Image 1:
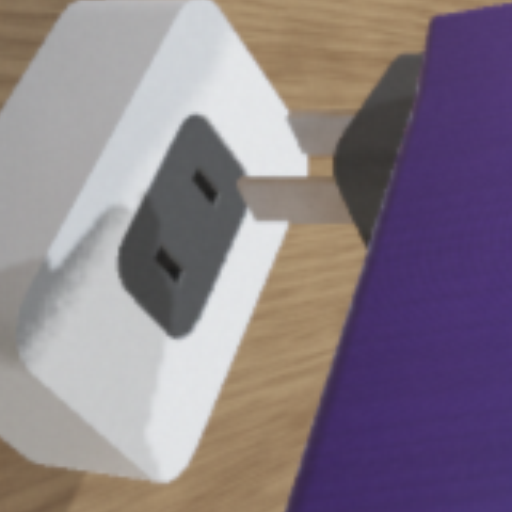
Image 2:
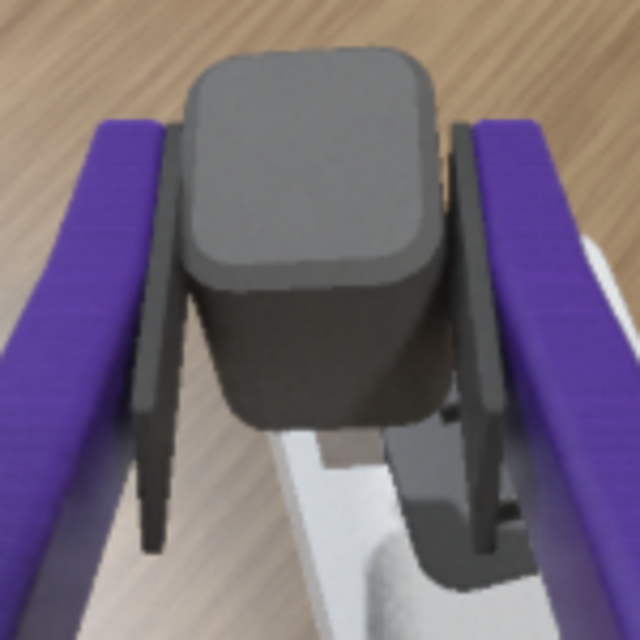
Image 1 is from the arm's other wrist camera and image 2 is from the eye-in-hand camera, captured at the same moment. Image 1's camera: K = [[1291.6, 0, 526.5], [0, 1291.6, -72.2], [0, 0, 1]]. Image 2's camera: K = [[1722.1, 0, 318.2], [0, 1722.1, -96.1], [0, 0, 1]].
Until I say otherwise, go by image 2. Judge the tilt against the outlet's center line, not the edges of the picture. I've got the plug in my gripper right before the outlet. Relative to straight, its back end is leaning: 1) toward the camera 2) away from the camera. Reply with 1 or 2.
1
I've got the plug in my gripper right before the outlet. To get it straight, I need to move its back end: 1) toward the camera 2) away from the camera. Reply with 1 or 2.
2
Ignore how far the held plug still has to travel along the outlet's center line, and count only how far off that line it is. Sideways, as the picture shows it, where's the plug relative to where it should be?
Too far left
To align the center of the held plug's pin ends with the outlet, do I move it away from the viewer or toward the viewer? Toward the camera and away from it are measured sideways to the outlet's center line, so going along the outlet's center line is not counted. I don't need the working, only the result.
away
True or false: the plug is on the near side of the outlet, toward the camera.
True
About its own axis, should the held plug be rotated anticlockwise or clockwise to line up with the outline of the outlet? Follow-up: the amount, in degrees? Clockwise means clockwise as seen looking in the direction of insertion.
15 degrees anticlockwise
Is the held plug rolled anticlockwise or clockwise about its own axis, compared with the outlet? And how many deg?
15 degrees clockwise
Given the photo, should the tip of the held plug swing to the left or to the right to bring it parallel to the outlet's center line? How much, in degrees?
4 degrees left
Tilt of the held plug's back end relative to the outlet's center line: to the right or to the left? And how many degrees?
4 degrees left
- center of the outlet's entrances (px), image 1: (189, 224)
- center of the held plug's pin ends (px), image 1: (270, 165)
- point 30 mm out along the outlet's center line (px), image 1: (377, 236)
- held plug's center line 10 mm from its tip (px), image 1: (336, 164)
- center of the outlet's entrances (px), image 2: (487, 458)
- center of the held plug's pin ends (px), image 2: (353, 402)
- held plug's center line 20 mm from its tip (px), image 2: (335, 308)
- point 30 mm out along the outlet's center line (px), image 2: (503, 324)
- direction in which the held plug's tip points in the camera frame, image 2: [0.10, 0.66, 0.75]
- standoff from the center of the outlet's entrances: 0.0210 m
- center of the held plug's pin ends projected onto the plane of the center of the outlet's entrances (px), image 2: (354, 491)
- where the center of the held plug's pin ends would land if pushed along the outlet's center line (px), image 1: (136, 159)
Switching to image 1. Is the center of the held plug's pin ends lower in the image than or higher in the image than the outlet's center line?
higher
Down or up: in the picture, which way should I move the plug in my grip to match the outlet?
down
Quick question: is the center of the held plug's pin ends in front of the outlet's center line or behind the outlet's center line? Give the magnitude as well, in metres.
0.0131 m in front
